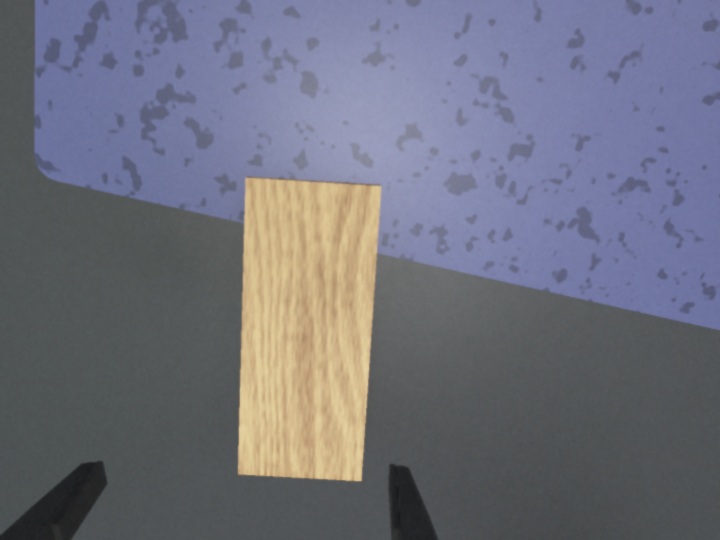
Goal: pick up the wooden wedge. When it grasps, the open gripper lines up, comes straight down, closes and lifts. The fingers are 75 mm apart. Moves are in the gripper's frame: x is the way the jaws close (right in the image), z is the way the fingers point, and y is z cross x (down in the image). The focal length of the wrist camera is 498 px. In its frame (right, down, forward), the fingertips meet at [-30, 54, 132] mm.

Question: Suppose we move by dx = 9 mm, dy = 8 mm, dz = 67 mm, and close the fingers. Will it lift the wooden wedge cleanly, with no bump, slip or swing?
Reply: Yes
